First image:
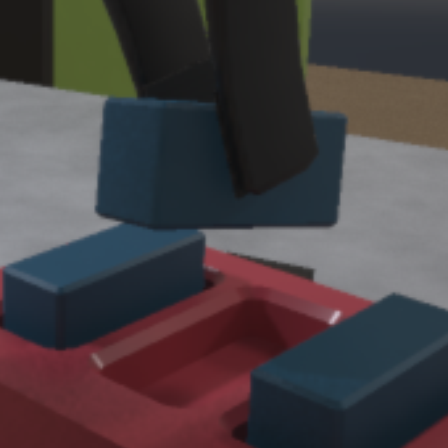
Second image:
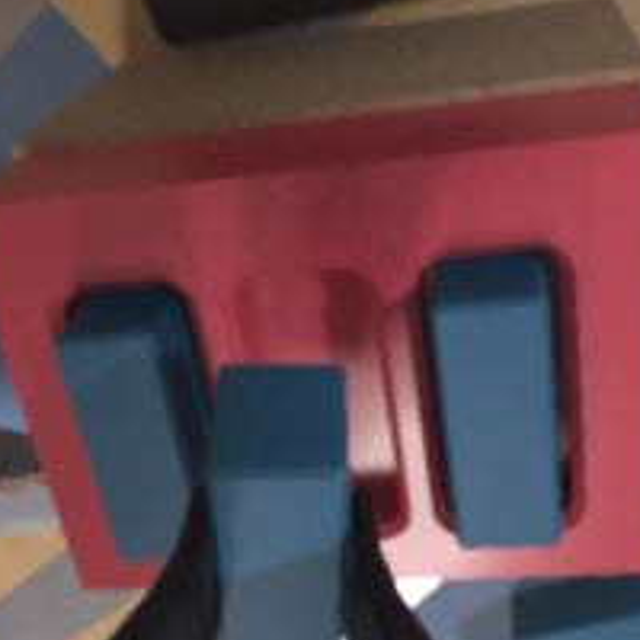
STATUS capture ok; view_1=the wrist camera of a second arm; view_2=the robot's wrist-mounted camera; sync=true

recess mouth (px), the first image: (222, 340)
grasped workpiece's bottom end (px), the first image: (218, 222)
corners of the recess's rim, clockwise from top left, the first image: (89, 362), (253, 286), (346, 319), (185, 407)
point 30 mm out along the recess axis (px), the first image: (230, 184)
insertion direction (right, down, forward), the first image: [0.01, 0.96, 0.29]
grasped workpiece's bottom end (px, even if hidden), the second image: (284, 478)
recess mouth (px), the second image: (319, 413)
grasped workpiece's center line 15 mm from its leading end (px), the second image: (281, 561)
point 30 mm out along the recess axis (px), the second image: (288, 526)
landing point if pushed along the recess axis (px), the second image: (310, 392)
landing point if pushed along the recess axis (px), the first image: (213, 348)
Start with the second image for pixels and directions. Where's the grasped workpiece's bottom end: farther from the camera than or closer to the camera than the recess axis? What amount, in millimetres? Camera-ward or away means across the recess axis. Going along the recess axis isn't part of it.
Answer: 3.4 mm closer
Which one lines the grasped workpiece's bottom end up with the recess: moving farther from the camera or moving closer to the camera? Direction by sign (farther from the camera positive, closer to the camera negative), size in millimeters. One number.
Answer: 3.4
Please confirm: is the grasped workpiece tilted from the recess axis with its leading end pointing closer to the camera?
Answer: yes
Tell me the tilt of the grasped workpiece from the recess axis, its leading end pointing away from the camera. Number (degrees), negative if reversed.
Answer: -9
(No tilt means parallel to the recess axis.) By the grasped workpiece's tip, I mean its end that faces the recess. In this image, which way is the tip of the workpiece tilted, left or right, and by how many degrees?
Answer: Left, 10 degrees
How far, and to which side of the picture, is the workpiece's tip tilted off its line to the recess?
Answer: 10° to the left
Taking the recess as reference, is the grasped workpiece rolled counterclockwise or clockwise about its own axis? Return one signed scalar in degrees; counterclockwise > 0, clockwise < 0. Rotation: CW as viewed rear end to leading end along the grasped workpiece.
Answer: -10
